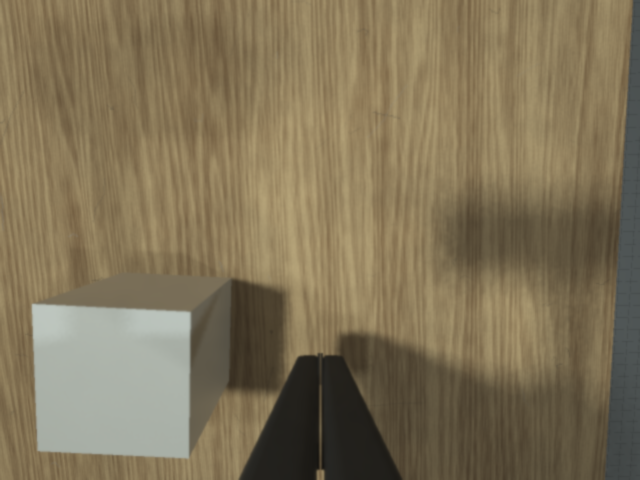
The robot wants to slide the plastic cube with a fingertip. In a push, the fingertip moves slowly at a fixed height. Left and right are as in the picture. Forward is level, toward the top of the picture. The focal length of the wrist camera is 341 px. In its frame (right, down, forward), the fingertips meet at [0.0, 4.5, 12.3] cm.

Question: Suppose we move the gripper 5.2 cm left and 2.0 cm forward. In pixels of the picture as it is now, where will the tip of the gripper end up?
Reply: [173, 311]

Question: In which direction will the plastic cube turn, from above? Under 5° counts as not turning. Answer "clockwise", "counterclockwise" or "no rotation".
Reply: counterclockwise
